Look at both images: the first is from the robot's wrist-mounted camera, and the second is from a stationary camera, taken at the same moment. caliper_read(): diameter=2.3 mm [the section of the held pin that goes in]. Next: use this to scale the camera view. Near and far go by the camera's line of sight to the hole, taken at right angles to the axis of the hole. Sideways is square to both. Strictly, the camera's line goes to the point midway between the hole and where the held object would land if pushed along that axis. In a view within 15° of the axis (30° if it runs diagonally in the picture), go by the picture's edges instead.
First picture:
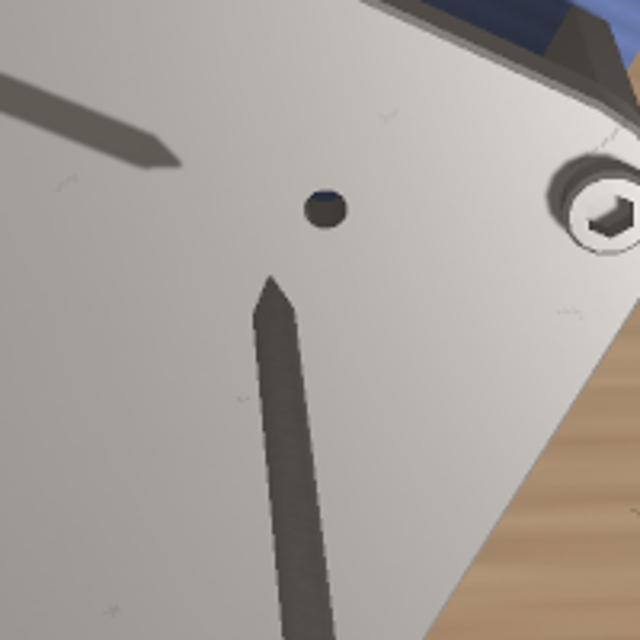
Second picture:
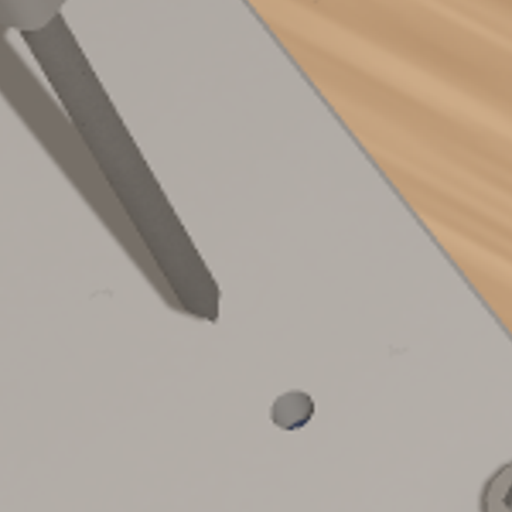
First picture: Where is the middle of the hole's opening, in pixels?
(325, 209)

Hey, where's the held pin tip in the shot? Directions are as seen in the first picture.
(269, 278)

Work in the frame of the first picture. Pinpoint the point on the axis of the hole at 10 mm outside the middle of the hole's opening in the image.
(329, 294)

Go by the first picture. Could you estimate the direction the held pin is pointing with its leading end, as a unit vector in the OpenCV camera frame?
[-0.13, -0.50, 0.86]

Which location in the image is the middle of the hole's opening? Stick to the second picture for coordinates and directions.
(292, 410)

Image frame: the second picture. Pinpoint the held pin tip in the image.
(214, 319)

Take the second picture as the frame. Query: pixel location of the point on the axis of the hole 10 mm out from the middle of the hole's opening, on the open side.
(252, 325)

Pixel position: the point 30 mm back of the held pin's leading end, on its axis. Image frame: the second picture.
(81, 93)

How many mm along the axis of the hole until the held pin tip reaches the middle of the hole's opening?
8.2 mm

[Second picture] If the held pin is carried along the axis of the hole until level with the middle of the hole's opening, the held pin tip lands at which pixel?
(247, 389)

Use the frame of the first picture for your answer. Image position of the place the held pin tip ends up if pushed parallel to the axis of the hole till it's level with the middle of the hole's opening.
(270, 209)

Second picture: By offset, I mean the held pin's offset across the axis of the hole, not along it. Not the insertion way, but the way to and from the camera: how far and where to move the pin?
2.7 mm closer to the camera

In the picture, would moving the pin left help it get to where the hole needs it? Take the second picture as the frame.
No

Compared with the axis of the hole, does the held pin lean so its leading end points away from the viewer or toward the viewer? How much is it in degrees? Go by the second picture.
away, 6 degrees

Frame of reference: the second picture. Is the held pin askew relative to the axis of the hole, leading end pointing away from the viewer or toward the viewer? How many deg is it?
away, 6 degrees

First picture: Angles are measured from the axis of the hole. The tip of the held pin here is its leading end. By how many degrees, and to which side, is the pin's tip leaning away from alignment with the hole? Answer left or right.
4 degrees, left
